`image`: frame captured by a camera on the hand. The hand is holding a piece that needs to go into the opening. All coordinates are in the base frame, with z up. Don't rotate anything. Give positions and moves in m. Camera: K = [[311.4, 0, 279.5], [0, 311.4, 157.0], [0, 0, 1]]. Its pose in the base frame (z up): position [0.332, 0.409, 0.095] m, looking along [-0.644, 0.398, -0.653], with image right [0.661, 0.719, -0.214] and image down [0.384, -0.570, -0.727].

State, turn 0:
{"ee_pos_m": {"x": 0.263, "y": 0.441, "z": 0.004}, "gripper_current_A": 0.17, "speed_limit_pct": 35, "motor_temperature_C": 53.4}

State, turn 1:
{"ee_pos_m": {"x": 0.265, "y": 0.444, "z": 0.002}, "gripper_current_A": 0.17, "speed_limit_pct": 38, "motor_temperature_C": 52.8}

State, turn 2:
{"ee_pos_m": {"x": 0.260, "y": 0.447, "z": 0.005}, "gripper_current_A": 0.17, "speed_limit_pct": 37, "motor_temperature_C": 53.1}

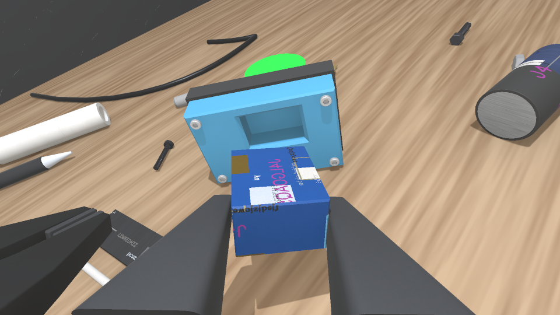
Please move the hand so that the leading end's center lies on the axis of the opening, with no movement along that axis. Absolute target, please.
{"x": 0.260, "y": 0.447, "z": 0.000}
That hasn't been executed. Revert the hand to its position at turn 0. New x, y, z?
{"x": 0.263, "y": 0.441, "z": 0.004}
